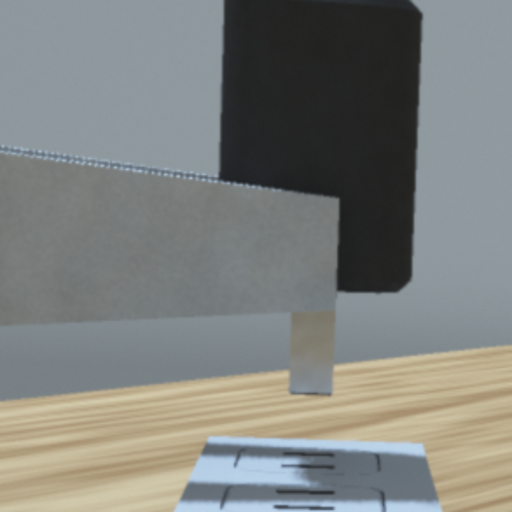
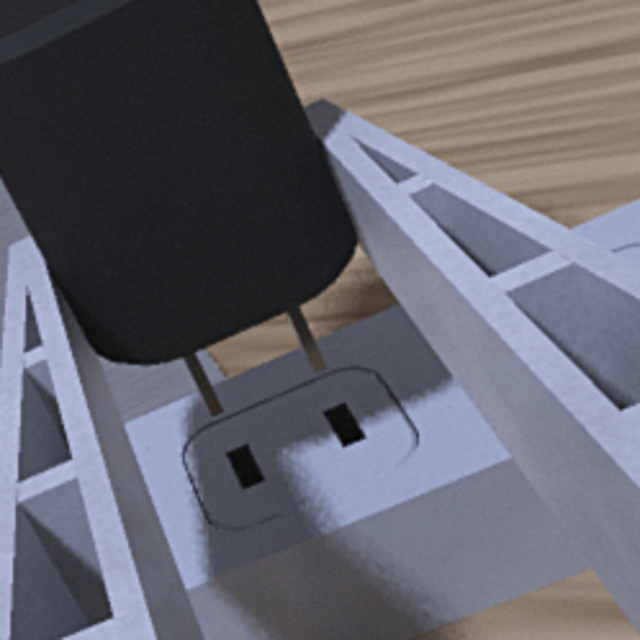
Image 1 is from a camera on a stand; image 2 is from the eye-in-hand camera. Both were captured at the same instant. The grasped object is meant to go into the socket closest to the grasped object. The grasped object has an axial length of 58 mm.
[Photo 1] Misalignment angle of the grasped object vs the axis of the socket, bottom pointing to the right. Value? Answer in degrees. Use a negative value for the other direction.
0
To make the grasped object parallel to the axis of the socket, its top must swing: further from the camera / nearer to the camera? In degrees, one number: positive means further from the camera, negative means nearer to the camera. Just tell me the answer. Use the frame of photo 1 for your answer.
0
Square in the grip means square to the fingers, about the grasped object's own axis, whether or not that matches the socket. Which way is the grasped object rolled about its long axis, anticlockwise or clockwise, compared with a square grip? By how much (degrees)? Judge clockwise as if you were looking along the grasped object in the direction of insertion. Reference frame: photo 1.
0°
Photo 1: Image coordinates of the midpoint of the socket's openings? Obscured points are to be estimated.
(308, 460)
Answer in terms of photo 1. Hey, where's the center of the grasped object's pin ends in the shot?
(311, 390)
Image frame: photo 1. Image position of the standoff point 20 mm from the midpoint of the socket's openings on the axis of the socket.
(313, 327)
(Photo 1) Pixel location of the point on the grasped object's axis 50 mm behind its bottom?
(323, 51)
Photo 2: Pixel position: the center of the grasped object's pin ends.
(262, 380)
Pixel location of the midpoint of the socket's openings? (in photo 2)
(294, 445)
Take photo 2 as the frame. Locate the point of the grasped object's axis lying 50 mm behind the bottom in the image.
(92, 26)
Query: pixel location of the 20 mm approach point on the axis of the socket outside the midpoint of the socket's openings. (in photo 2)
(233, 319)
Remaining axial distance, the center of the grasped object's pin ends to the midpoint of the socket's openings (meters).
0.0106 m
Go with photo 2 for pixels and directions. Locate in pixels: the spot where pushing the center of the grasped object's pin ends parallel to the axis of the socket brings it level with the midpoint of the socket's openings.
(294, 445)
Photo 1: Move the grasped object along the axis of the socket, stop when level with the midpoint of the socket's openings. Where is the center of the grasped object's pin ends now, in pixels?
(308, 460)
